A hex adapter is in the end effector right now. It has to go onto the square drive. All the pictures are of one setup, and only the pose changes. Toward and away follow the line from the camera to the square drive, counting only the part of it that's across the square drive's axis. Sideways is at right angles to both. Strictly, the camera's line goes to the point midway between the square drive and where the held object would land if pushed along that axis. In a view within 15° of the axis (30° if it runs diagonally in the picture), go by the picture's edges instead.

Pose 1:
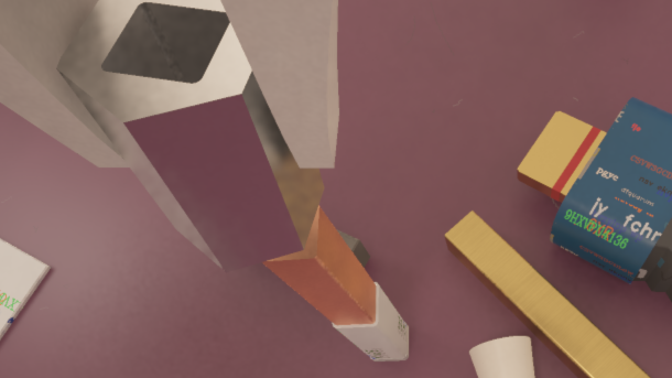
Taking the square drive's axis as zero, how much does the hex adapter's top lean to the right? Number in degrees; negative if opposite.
12
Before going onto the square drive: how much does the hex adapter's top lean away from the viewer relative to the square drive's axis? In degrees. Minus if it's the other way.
1
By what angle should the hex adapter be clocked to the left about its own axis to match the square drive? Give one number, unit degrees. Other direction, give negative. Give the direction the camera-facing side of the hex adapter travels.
-10
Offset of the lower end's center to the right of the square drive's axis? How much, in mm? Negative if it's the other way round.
-2.2
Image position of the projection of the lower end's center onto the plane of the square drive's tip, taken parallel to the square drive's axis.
[282, 239]
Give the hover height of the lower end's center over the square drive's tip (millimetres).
14.2

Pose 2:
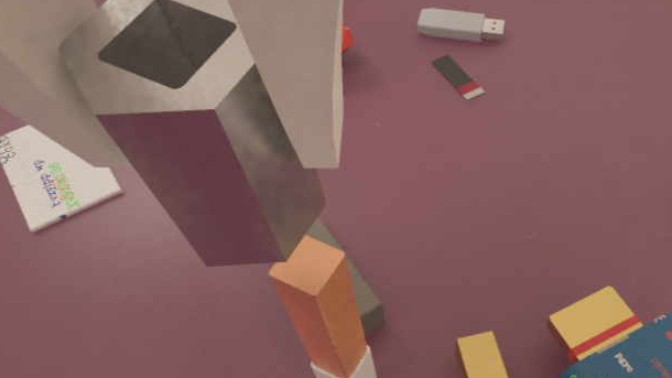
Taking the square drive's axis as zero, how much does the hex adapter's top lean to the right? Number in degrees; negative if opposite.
-1
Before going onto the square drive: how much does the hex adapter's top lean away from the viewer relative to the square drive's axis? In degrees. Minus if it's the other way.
-2
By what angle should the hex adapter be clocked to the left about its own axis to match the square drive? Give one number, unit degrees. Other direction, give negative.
1
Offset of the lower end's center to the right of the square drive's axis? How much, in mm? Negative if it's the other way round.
-6.2
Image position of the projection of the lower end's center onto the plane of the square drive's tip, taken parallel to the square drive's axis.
[279, 271]
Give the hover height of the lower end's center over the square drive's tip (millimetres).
21.8

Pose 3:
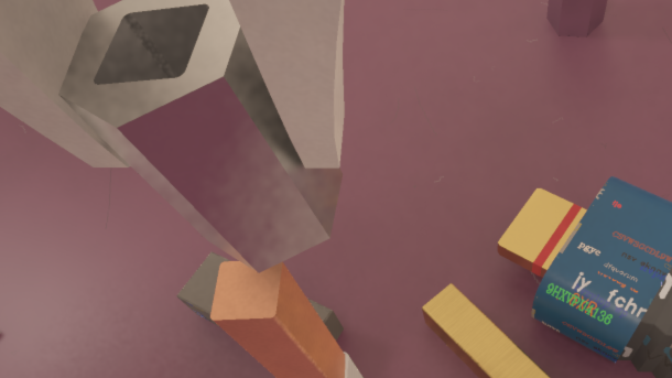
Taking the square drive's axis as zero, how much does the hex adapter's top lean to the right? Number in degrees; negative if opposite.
-4
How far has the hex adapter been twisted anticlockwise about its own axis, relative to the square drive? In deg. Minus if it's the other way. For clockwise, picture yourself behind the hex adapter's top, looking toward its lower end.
-6
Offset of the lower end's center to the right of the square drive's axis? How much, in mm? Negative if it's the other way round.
13.1
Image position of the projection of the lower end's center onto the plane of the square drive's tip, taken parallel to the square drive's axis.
[291, 233]
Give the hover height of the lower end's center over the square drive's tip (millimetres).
8.7

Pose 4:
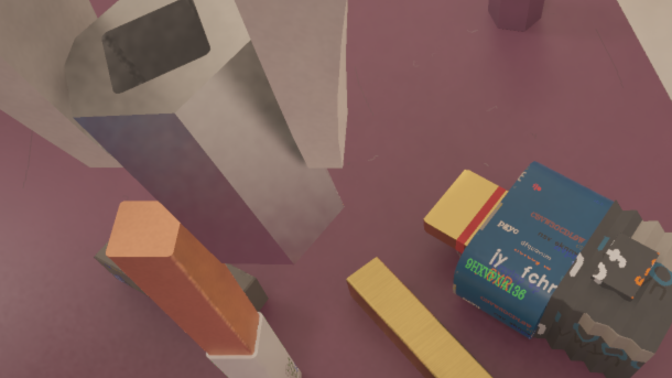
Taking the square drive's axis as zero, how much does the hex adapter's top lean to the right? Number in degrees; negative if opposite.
-8
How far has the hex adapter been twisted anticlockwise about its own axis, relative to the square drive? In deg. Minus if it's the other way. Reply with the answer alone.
24
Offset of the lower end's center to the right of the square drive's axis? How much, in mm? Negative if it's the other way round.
21.8
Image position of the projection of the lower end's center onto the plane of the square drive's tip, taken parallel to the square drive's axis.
[279, 222]
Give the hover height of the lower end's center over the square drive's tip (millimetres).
4.6

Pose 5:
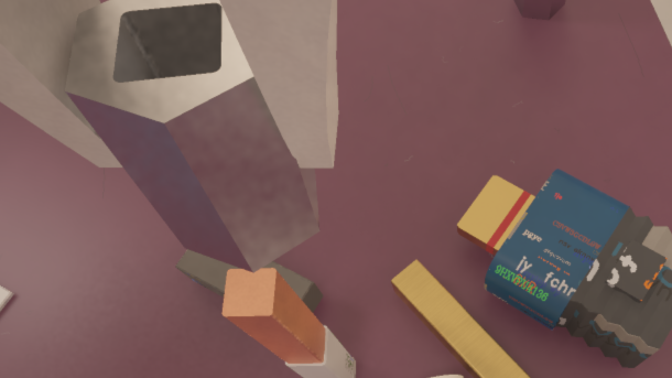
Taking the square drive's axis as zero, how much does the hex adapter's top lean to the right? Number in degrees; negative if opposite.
3
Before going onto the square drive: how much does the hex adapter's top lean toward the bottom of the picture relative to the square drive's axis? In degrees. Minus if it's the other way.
-7
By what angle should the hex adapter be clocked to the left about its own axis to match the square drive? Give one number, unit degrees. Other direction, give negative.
9
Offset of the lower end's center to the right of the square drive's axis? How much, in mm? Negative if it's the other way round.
14.4
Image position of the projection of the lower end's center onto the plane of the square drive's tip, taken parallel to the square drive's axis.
[306, 281]
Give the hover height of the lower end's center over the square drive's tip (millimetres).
37.2

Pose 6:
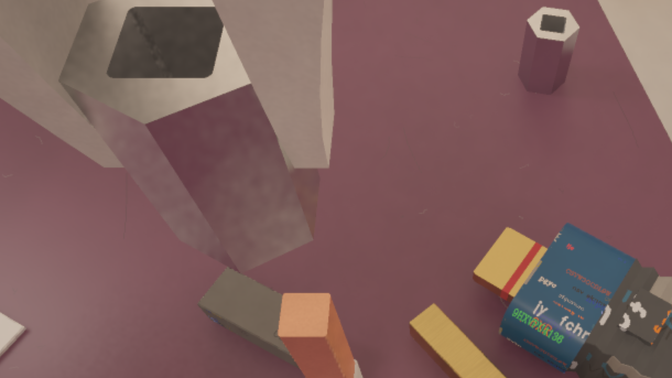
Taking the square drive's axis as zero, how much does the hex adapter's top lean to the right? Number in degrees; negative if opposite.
0
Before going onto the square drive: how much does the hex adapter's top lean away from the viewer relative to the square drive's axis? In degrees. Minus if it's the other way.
0
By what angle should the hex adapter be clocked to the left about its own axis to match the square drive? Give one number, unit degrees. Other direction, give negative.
0
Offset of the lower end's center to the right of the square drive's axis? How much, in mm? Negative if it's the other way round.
0.0
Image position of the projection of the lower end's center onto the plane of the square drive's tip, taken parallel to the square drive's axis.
[304, 314]
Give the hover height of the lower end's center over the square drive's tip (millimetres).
46.6

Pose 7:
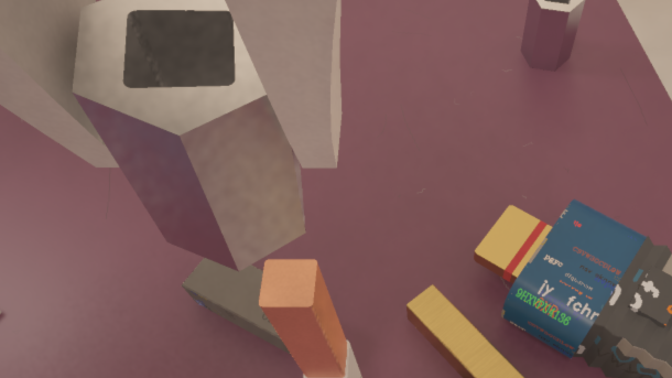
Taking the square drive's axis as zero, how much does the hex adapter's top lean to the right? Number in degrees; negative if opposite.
5
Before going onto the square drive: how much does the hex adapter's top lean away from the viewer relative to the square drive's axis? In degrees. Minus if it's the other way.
-6
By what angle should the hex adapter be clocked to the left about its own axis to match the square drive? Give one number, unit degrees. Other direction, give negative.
9
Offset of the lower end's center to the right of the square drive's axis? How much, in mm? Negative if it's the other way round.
-2.1
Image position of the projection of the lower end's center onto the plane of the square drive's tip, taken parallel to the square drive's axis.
[278, 283]
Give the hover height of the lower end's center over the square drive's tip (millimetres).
30.8

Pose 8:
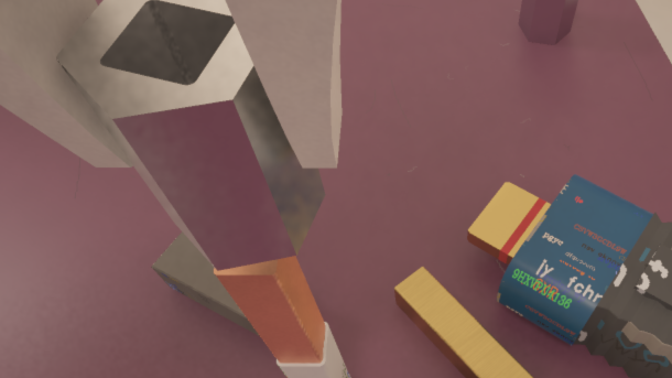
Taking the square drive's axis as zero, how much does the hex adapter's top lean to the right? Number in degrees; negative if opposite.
0
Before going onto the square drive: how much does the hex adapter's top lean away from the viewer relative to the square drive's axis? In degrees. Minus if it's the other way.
0
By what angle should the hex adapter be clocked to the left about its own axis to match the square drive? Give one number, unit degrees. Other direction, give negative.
-17
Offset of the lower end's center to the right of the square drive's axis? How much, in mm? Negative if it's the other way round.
3.9
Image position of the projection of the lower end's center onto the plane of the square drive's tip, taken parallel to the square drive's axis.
[269, 246]
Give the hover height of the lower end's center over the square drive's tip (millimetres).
12.9
